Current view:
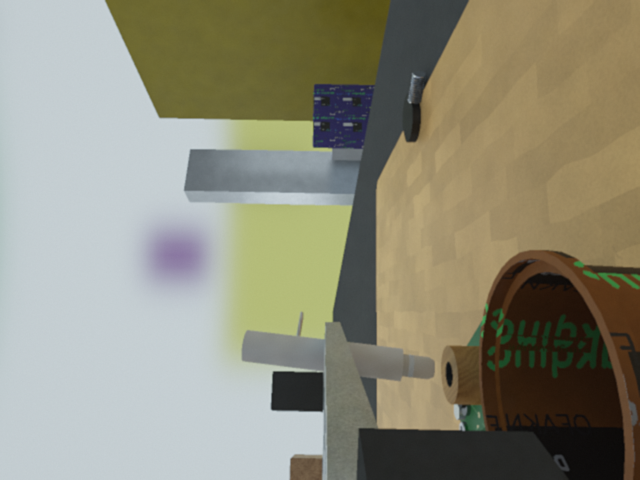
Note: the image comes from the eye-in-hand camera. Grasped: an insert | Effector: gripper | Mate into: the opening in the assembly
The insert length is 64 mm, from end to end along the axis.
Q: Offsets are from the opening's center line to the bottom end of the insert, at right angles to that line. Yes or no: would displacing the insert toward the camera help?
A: No
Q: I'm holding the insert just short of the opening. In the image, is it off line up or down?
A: up
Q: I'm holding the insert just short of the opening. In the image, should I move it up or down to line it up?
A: down
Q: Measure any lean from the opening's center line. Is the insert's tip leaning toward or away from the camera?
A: It's leaning toward the camera.
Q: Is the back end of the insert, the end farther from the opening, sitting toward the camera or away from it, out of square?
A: Away from it
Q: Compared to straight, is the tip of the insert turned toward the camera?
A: Yes
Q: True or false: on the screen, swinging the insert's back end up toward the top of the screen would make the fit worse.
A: True
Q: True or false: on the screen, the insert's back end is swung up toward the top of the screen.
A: True
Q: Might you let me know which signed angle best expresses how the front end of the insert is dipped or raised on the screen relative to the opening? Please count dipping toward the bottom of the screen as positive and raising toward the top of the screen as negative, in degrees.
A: +6°
